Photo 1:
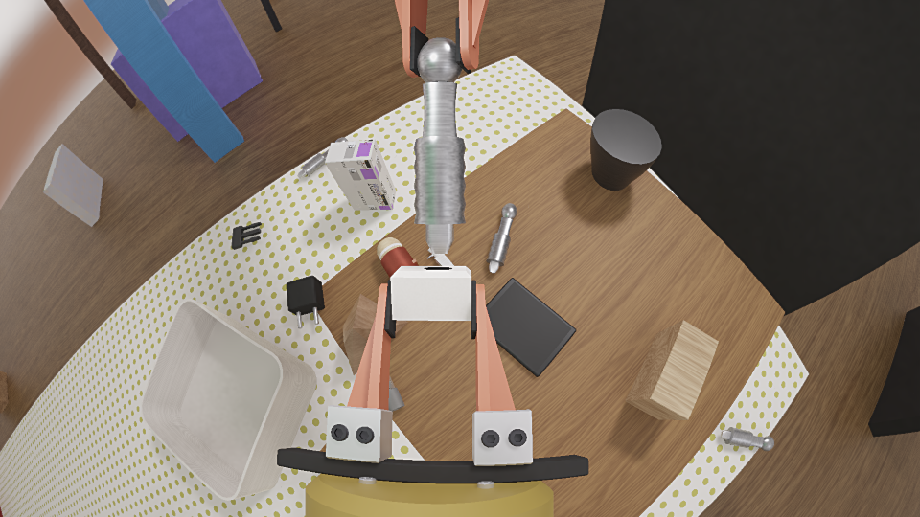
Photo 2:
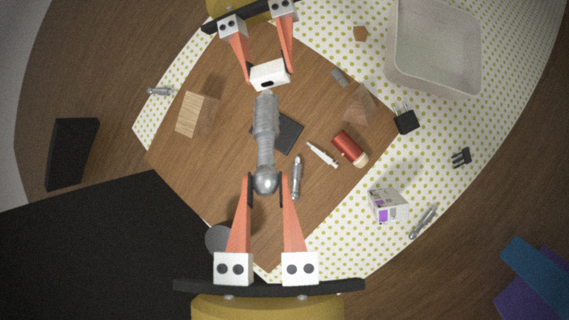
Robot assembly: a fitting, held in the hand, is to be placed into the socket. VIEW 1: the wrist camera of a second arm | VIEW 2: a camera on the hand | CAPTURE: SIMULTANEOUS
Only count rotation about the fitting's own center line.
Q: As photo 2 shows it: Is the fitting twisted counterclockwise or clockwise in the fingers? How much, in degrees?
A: 19.9° counterclockwise

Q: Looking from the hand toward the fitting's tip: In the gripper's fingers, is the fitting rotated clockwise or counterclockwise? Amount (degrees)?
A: 19.9° counterclockwise

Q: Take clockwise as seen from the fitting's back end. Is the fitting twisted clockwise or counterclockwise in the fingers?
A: counterclockwise
